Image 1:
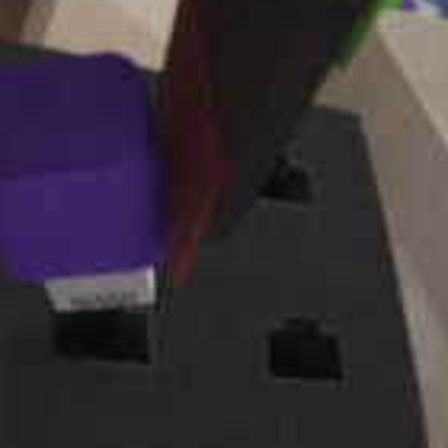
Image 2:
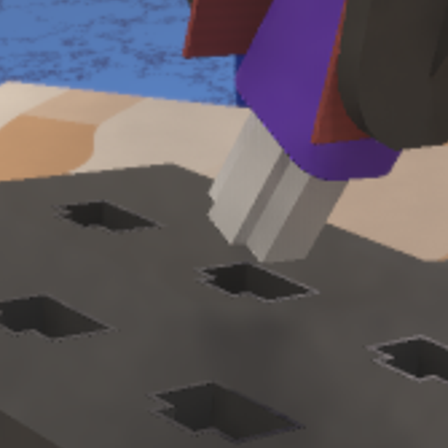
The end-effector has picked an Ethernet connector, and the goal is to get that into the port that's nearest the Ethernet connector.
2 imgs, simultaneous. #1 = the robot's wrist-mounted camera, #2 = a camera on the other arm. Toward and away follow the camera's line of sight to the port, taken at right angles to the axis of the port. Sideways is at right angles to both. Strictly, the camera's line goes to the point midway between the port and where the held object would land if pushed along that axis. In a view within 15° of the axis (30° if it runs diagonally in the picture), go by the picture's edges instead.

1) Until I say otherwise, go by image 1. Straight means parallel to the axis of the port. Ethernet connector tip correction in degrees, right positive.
-22
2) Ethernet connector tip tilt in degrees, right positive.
22
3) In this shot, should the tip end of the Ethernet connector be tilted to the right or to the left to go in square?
It should be tilted to the left.
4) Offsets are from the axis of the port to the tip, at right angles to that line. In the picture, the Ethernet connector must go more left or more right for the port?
More right
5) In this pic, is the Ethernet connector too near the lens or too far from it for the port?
Too far
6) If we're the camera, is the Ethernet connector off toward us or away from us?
away from us
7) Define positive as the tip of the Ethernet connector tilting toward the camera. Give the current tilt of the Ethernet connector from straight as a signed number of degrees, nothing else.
-18
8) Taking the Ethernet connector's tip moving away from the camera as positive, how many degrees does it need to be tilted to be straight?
-18°
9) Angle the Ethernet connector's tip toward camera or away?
toward
